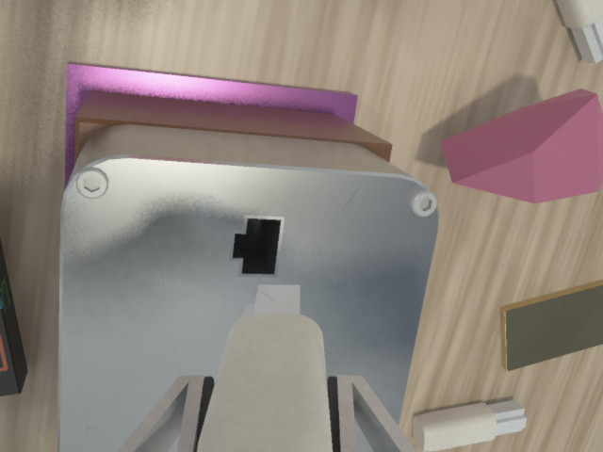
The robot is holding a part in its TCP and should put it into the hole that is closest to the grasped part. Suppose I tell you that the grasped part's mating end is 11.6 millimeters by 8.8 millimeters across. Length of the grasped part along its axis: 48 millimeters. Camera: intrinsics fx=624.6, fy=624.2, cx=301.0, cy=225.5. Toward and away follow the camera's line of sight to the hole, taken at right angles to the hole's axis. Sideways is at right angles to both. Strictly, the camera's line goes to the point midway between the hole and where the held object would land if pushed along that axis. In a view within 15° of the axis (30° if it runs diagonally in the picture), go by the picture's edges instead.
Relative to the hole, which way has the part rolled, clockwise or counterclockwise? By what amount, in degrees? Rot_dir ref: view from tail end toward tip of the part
counterclockwise, 7°
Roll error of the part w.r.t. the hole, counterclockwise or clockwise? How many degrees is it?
counterclockwise, 7°
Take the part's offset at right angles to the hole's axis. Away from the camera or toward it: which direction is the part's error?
Away from the camera.
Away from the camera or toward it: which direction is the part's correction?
Toward the camera.
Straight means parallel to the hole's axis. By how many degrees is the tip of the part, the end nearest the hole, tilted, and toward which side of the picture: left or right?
11° to the right
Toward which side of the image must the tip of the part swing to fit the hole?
Left
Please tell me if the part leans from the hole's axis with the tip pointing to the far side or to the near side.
far side
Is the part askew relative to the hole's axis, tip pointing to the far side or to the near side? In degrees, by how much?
far side, 11°
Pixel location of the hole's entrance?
[261, 246]
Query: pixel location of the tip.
[279, 318]
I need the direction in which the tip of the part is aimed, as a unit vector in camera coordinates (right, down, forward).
[0.00, -0.23, 0.97]
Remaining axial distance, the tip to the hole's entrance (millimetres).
27.1 mm
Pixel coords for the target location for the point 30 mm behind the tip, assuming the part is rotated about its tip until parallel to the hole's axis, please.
[332, 432]
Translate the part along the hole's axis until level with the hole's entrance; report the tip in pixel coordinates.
[251, 257]
